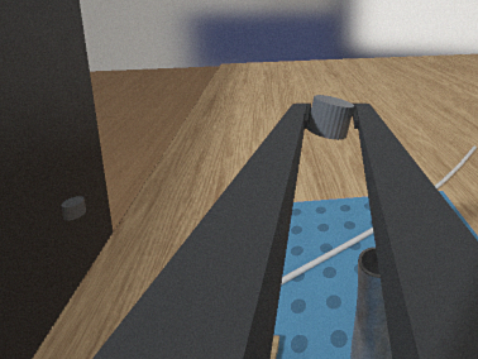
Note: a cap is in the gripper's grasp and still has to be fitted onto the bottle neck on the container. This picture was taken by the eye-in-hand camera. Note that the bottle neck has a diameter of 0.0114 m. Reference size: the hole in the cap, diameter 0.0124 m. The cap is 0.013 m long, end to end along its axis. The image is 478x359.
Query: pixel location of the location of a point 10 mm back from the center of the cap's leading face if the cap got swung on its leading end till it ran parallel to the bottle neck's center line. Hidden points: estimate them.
[326, 108]
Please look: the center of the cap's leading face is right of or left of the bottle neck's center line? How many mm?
17.8 mm left
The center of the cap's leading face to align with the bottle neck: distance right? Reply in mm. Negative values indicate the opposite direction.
+17.8
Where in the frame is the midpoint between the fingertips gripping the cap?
[331, 106]
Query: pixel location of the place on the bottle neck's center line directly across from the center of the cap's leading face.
[379, 184]
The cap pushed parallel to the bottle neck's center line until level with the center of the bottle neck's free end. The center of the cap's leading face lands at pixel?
[326, 190]
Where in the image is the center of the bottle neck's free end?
[377, 261]
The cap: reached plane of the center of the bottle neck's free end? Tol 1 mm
no
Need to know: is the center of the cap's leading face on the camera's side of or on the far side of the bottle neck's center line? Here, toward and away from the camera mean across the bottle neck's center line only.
far side
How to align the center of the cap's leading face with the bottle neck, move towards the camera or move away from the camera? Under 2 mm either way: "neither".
towards
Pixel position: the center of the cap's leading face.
[326, 131]
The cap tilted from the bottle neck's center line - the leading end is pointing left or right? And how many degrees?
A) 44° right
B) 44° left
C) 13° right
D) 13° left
D
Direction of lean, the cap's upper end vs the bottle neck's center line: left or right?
right
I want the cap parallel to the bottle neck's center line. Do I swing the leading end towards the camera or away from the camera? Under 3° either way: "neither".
away
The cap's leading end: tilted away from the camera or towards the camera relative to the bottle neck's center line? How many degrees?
8° towards
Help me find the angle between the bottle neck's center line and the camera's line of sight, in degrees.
47
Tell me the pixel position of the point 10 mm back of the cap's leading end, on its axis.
[332, 107]
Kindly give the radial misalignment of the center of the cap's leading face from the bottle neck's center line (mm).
39.3
